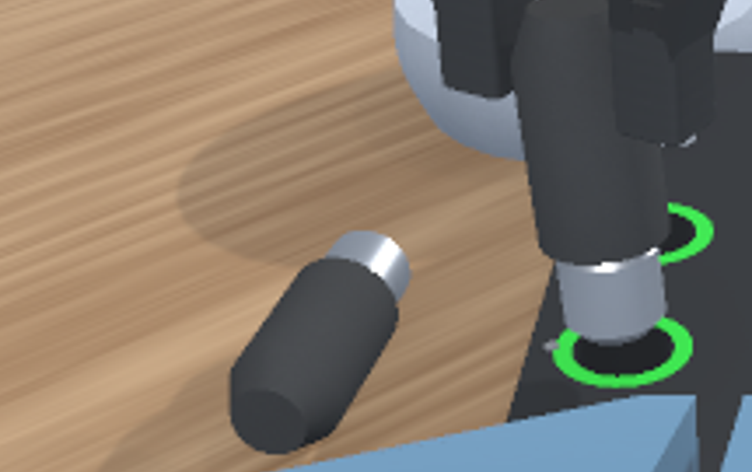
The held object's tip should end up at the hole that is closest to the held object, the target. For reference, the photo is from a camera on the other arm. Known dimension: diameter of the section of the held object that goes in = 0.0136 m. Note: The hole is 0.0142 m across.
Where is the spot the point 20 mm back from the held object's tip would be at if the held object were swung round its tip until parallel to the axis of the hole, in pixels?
x=608, y=195

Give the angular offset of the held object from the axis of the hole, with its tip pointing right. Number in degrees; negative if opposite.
+4

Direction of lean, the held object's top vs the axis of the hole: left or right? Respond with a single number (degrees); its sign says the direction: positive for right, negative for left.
-4

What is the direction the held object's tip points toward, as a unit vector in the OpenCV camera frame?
[0.08, 0.89, 0.46]

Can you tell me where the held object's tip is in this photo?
x=617, y=327

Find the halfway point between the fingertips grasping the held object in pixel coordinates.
x=577, y=103

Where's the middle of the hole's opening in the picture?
x=623, y=348

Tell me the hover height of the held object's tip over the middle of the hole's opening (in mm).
5.7

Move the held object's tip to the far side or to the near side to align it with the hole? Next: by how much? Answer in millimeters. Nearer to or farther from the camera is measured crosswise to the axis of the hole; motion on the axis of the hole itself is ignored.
3.5 mm to the far side

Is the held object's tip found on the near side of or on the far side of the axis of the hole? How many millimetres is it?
3.5 mm to the near side

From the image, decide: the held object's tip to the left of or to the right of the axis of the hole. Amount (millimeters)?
0.6 mm left

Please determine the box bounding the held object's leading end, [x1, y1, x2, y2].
[582, 309, 652, 344]

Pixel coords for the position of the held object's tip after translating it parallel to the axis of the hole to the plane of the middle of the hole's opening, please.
x=619, y=362
